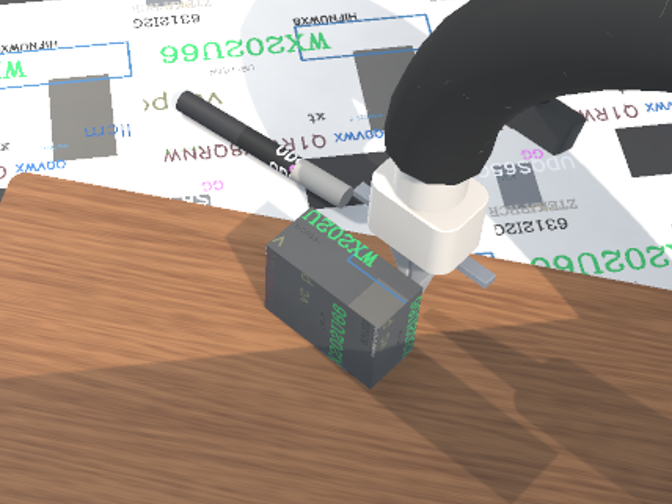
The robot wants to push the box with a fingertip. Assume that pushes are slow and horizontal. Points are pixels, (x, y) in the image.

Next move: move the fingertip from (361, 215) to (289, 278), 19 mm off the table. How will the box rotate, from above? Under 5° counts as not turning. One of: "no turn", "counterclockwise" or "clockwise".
counterclockwise
